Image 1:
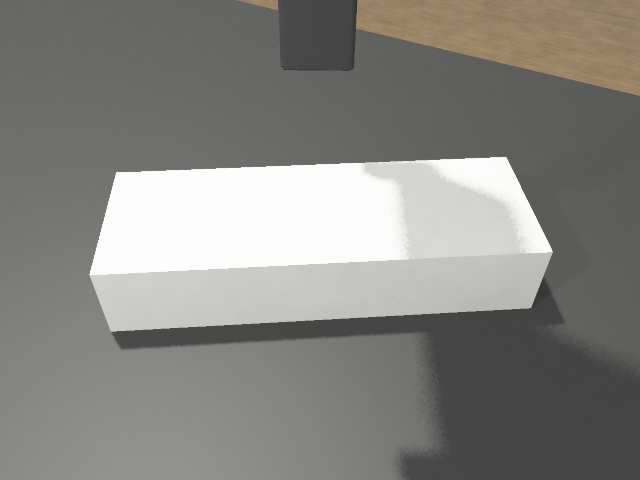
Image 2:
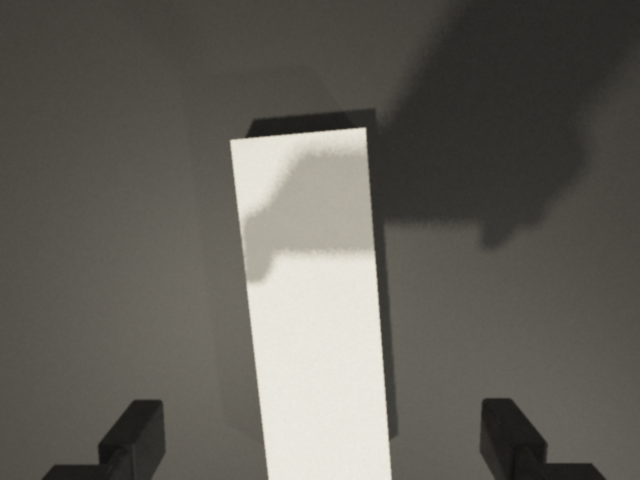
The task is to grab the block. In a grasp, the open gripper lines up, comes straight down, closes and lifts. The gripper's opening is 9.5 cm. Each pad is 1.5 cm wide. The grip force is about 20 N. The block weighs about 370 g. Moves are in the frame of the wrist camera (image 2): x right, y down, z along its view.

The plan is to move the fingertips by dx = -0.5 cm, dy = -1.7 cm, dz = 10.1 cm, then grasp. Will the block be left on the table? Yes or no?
No
